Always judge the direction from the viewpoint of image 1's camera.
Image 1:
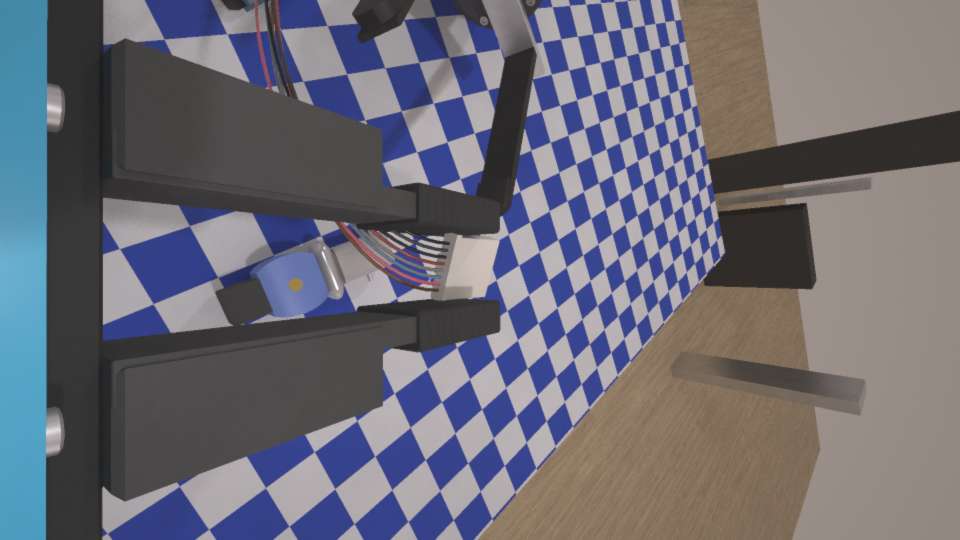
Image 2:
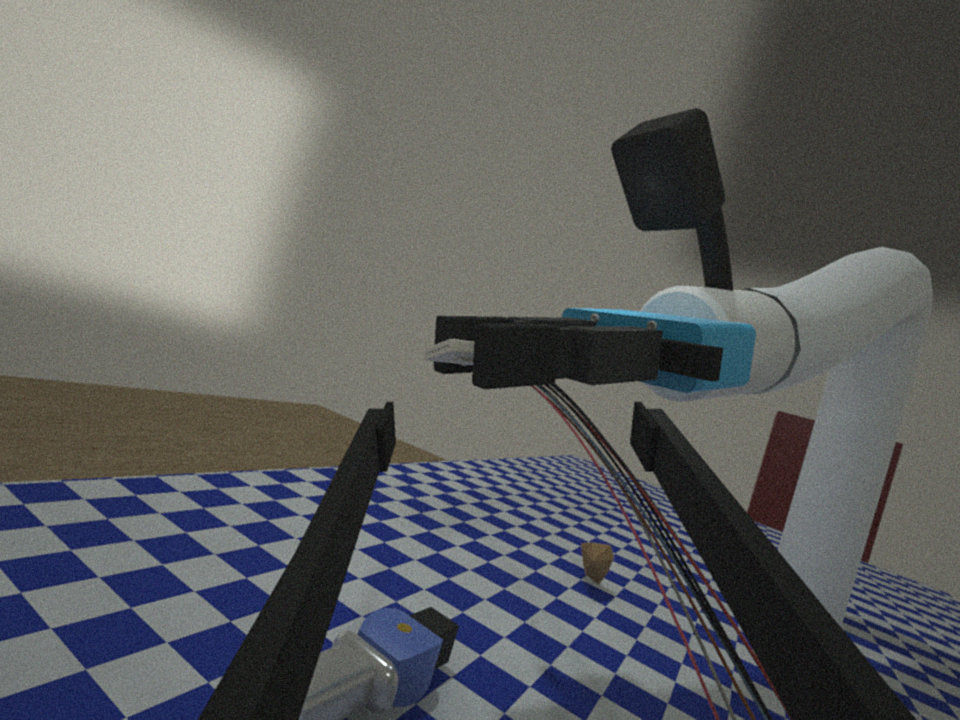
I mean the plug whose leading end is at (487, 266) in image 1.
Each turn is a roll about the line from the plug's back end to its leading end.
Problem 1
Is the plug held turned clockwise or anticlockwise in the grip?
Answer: clockwise
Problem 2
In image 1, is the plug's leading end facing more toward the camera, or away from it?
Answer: away
